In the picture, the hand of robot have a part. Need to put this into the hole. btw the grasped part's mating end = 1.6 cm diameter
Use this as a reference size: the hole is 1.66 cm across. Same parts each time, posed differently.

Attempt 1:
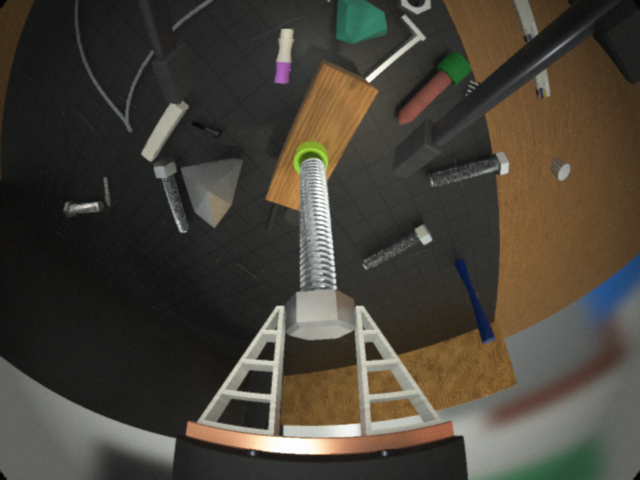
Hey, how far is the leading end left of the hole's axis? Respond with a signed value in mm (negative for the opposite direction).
-1.5
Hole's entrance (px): [310, 164]

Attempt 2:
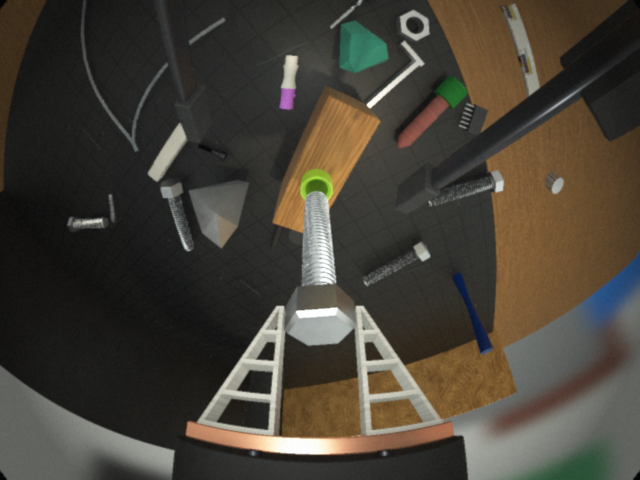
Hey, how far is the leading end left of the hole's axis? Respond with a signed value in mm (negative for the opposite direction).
0.1
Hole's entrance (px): [316, 191]

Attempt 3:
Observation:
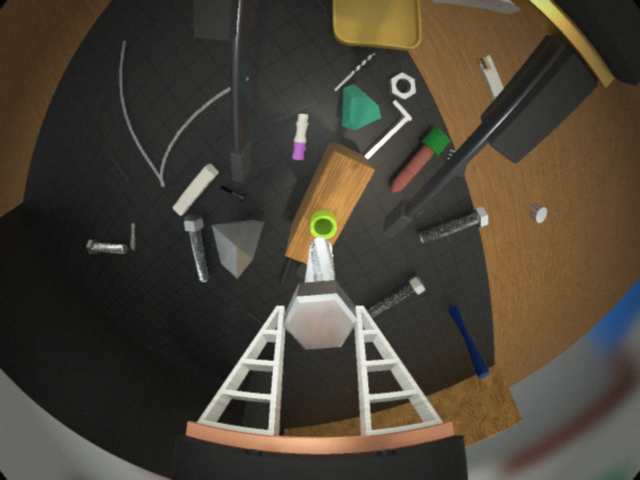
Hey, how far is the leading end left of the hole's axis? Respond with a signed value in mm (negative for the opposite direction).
2.4
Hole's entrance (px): [323, 228]

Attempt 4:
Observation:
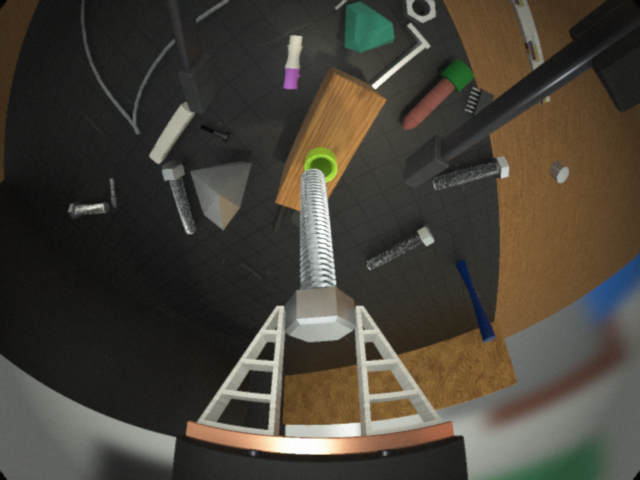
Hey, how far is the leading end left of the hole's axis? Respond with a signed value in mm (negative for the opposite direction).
5.2
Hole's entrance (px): [320, 169]

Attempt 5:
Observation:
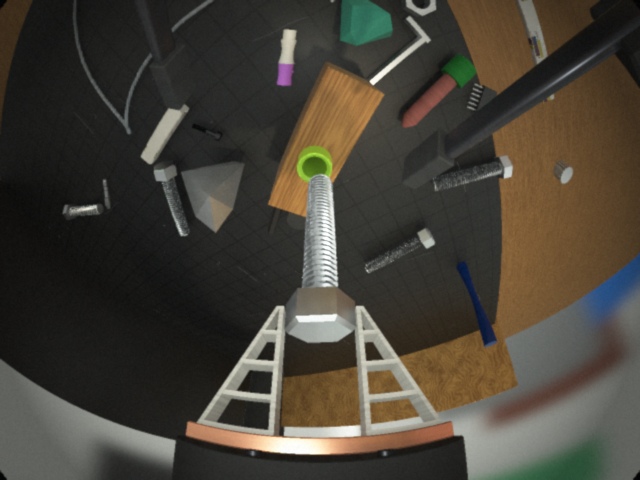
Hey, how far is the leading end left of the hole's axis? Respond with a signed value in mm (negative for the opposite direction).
-4.0
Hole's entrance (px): [314, 169]

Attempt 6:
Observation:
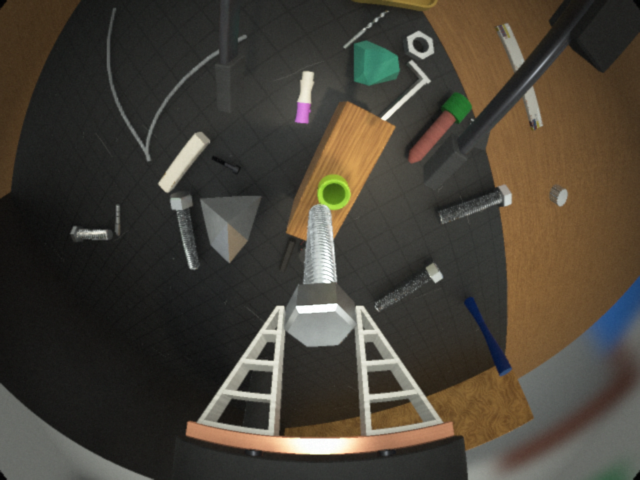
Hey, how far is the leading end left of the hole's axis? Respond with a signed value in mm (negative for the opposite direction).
10.8
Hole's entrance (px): [334, 195]

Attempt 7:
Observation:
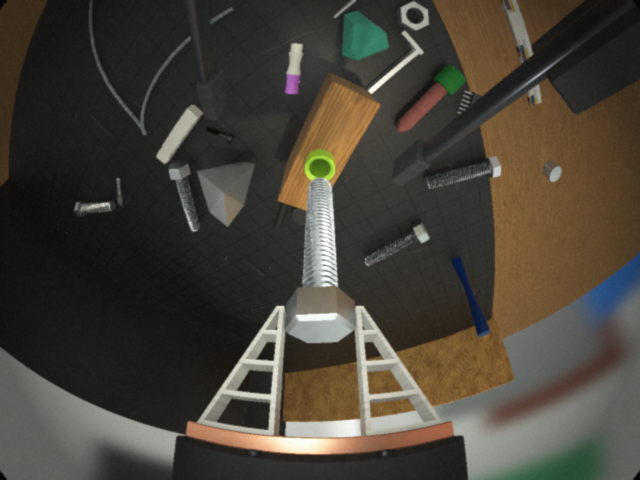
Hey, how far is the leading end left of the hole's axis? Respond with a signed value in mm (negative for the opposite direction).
0.0
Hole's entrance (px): [319, 169]

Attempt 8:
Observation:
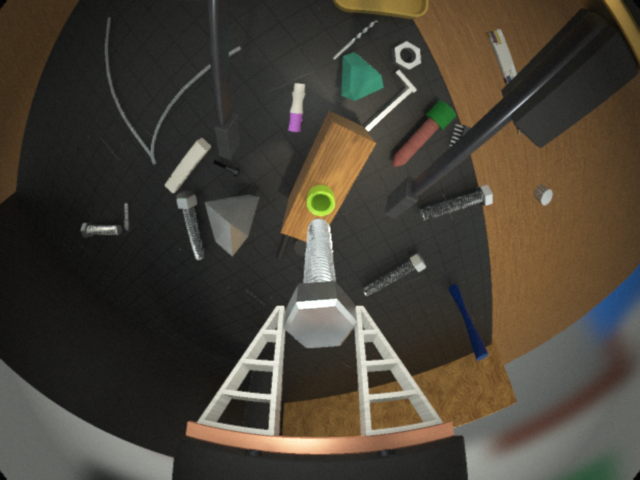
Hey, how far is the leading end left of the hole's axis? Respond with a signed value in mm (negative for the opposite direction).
1.6
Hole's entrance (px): [320, 204]
